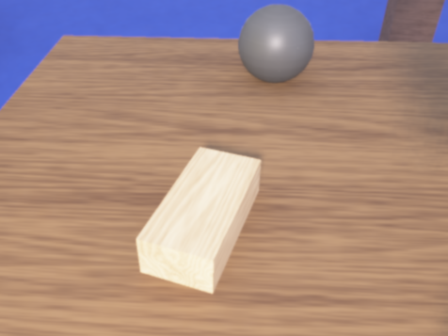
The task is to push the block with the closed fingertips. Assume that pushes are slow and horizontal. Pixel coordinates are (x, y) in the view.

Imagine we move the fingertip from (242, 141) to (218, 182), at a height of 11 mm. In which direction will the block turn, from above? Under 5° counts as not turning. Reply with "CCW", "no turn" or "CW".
no turn
